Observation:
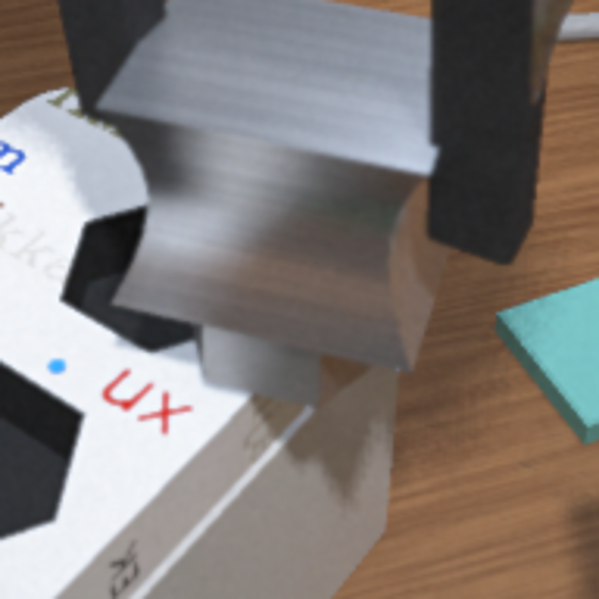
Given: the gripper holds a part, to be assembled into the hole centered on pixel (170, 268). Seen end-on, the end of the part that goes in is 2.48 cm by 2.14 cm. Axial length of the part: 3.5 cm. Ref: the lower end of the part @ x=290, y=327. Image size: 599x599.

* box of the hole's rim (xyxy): [61, 196, 275, 350]
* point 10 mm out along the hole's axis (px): x=168, y=202
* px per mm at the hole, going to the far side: 6.0
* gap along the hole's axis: 2 mm
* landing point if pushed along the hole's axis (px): x=290, y=338

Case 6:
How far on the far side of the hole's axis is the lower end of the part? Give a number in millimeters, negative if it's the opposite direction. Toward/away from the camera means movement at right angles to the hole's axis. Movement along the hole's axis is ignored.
-11

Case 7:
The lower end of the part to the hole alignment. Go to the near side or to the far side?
far side

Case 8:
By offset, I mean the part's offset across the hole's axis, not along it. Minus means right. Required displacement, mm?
13 mm

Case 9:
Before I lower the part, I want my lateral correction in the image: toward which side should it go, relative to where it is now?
The left.

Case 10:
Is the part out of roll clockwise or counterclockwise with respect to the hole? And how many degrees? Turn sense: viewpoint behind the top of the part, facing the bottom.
counterclockwise, 19 deg

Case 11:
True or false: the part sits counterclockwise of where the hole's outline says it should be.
True.
